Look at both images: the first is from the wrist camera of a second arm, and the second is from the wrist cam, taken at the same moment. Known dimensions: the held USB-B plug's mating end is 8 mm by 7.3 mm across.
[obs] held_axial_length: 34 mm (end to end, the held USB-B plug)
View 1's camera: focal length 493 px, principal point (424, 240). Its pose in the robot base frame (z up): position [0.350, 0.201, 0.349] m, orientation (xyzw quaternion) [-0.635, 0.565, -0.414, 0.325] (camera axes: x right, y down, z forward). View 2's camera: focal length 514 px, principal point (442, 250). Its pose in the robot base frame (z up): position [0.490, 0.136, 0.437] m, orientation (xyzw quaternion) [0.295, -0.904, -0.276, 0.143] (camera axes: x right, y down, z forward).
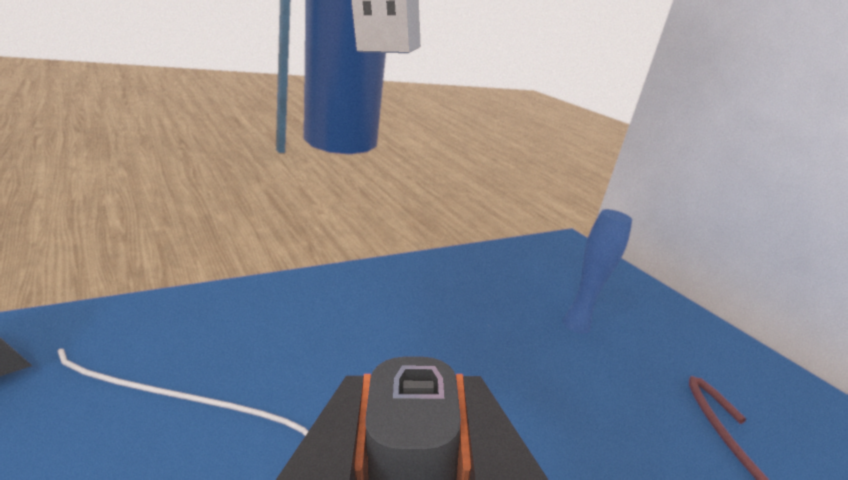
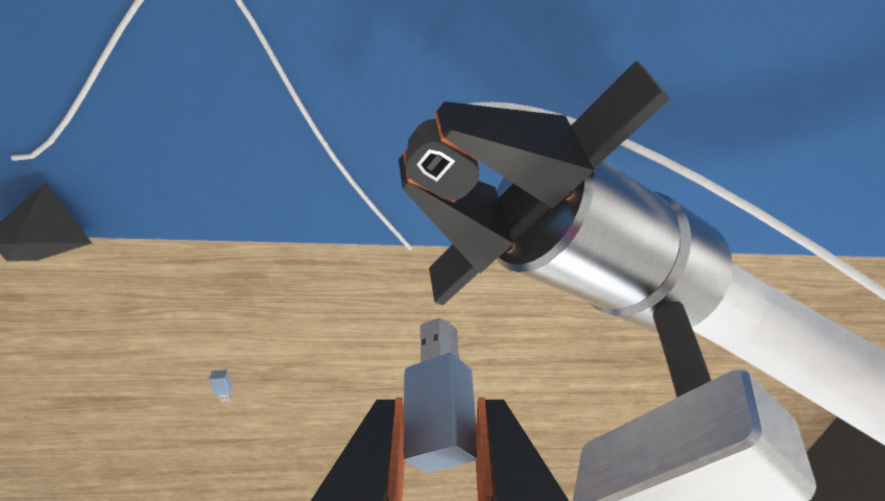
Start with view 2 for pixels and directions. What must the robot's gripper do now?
Swing the held USB-B plug's back end 5 degrees nearer to the camera, pivoting on its tip. Turn it 22 degrees anticlockwise, as seen from its back end. Shift the held USB-B plug 1.0 mm to the left and 6.1 mm nearer to the camera. Then guide it straight in.
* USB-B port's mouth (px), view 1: (418, 381)
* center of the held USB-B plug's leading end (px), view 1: (393, 48)
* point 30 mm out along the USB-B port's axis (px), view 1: (420, 259)
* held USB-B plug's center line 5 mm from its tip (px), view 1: (390, 10)
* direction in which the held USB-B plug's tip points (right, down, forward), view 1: [0.04, 0.86, 0.51]
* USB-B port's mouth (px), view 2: (434, 164)
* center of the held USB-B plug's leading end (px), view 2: (437, 327)
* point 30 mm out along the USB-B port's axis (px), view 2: (433, 218)
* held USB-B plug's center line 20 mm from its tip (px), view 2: (439, 399)
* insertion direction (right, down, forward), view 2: [-0.01, -0.67, 0.74]
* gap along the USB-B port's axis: 67.4 mm
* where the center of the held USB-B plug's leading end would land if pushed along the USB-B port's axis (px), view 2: (437, 178)
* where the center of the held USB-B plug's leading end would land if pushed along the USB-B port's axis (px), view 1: (397, 396)
